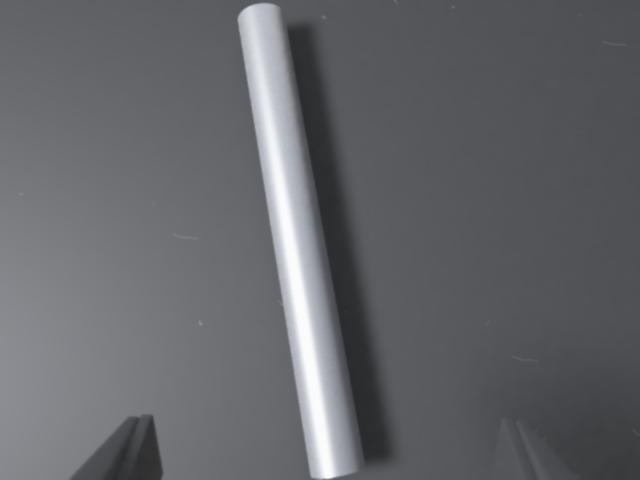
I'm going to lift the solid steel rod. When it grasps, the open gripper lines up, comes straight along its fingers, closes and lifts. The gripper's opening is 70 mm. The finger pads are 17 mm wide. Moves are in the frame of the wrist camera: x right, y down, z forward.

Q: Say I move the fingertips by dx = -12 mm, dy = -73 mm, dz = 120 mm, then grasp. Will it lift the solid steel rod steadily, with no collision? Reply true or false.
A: false

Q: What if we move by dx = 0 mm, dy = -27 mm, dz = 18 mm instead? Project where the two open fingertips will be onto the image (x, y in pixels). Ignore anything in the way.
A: (179, 304) and (472, 306)

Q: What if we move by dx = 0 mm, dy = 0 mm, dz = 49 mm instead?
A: (203, 385) and (443, 387)

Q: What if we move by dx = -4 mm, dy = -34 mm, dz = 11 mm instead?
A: (155, 279) and (462, 281)

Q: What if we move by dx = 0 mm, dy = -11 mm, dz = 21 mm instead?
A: (182, 367) and (469, 369)

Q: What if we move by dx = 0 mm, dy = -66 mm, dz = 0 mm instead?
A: (159, 125) and (495, 126)

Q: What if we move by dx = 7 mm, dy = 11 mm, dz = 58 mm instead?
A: (234, 414) and (463, 416)
